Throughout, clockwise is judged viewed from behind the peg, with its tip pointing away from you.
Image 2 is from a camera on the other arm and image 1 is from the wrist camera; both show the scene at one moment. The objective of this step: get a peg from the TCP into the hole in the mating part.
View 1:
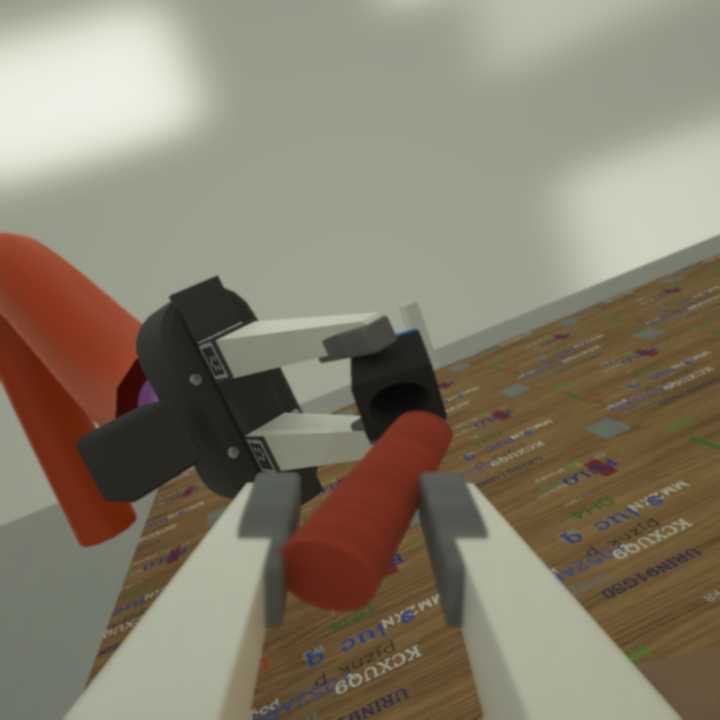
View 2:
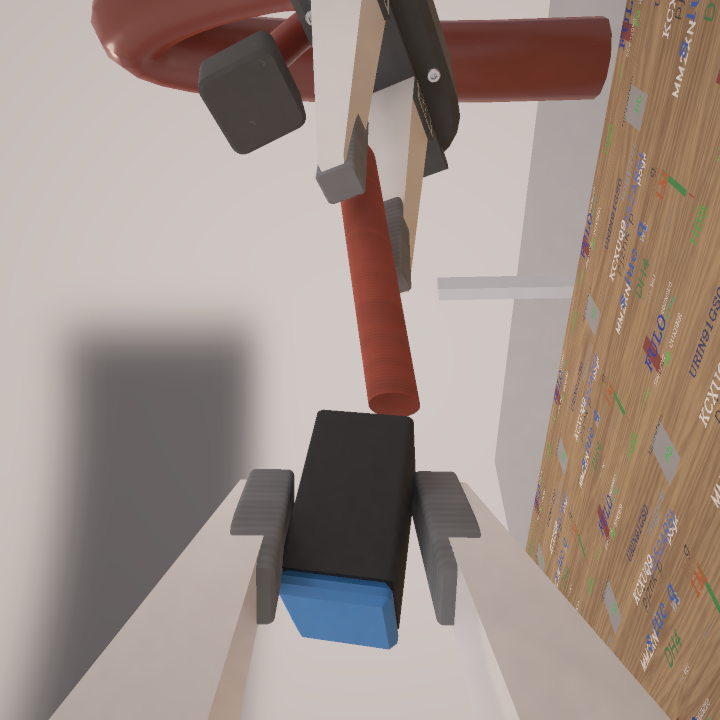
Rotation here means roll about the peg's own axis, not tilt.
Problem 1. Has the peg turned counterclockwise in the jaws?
No

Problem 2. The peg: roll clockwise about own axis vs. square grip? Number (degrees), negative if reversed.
+8
